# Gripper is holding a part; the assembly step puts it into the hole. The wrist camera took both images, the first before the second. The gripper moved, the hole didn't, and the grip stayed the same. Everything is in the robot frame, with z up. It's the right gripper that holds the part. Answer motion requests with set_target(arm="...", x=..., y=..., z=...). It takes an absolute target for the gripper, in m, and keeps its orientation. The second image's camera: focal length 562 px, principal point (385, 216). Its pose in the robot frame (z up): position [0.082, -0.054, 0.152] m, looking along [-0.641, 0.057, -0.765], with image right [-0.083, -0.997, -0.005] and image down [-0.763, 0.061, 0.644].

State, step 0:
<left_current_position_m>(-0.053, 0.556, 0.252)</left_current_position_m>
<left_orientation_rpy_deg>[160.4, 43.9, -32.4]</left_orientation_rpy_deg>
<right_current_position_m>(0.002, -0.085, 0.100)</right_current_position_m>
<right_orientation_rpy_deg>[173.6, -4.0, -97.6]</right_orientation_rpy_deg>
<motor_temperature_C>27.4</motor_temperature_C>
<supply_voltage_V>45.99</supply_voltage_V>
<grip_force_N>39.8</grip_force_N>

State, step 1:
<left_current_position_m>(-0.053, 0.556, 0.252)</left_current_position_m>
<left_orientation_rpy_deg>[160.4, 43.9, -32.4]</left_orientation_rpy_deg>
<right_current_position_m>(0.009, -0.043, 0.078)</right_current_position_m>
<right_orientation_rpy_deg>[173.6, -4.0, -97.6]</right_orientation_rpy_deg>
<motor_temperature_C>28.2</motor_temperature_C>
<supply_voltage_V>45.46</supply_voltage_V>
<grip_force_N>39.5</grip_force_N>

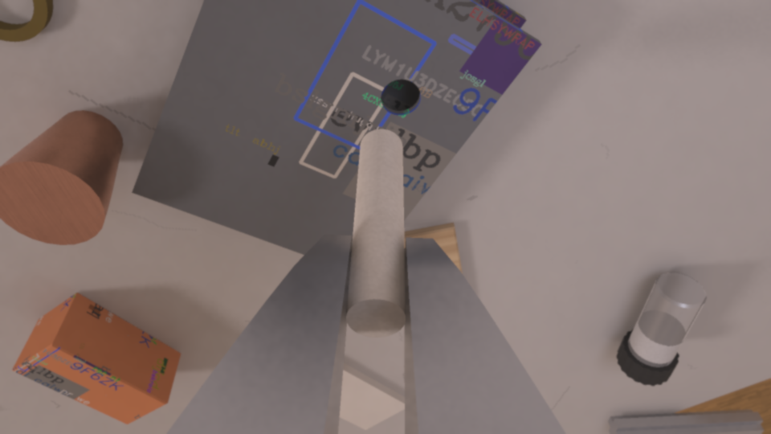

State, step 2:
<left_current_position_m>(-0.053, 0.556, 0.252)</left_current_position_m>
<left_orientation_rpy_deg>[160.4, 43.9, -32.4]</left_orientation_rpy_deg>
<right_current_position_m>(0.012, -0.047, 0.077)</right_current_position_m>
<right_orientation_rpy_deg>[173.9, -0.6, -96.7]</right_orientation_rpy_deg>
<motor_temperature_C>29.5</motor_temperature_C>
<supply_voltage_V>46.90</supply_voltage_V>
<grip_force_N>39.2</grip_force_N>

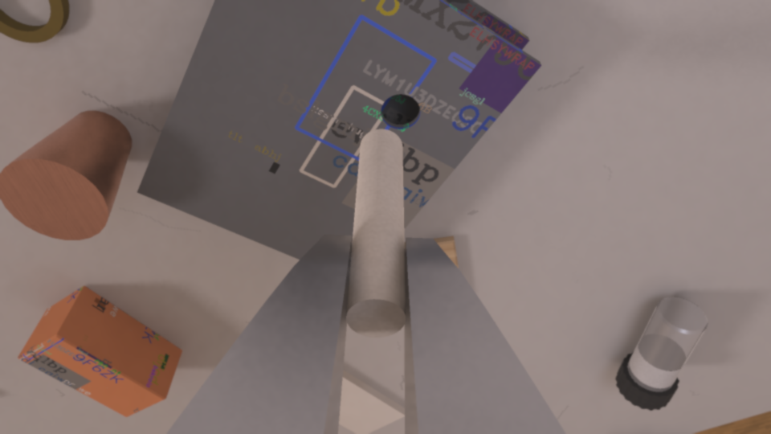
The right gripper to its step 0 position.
set_target(arm="right", x=0.002, y=-0.085, z=0.100)
